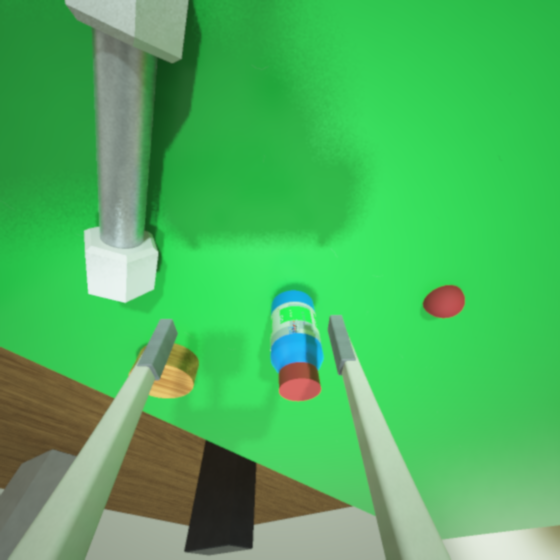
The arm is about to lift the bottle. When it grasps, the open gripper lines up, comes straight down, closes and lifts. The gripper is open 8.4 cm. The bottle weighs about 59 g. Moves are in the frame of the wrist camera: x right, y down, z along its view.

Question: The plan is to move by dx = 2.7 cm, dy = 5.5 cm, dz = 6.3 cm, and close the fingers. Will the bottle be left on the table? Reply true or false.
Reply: true

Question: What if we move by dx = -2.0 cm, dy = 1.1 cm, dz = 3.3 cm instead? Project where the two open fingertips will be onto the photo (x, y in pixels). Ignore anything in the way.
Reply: (167, 332) and (289, 329)
